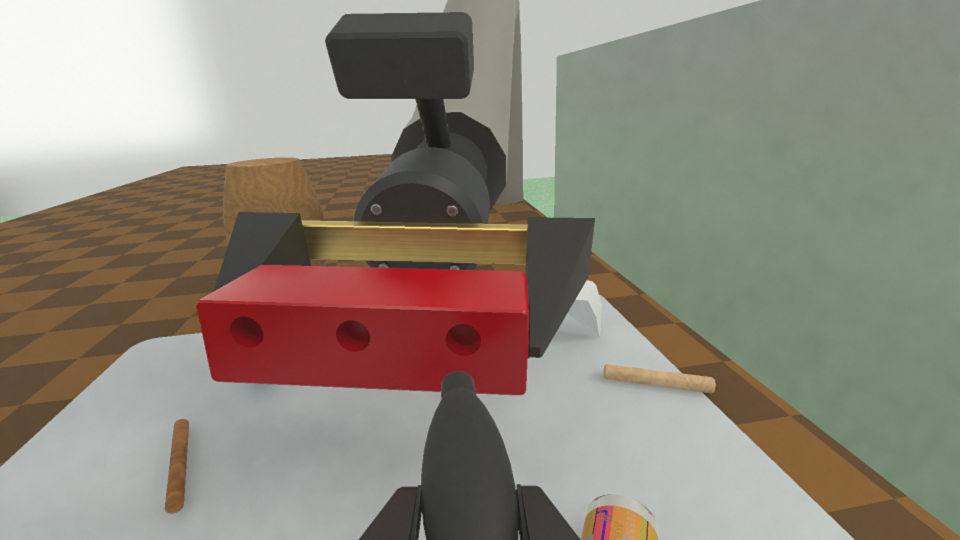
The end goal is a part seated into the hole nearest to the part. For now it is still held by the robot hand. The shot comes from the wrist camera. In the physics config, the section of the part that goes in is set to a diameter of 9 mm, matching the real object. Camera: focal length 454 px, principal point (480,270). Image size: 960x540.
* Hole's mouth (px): (463,340)
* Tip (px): (457,384)
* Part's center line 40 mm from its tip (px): (471,523)
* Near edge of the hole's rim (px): (466,324)
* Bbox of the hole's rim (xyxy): [445, 324, 480, 356]
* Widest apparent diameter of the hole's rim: 35 px
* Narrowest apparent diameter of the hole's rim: 32 px
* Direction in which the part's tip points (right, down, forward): [-0.11, -0.42, 0.90]
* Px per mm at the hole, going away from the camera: 3.1
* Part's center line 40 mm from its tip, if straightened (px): (430,504)
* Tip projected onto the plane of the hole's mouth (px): (462,360)
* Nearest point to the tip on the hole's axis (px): (457,362)

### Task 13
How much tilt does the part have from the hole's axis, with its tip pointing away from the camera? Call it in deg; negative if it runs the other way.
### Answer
-4.6

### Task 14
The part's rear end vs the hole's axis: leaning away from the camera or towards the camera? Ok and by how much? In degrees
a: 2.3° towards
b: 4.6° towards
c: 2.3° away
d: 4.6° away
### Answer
d

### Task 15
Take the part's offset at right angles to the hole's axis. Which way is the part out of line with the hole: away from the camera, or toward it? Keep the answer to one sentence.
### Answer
It is out of line away from the camera.

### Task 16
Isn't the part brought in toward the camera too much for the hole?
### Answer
No

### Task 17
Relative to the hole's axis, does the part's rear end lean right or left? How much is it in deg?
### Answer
Right, 11.9°

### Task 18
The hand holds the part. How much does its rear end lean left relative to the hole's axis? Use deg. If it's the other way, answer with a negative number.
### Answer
-11.9
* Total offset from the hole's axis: 6.5 mm
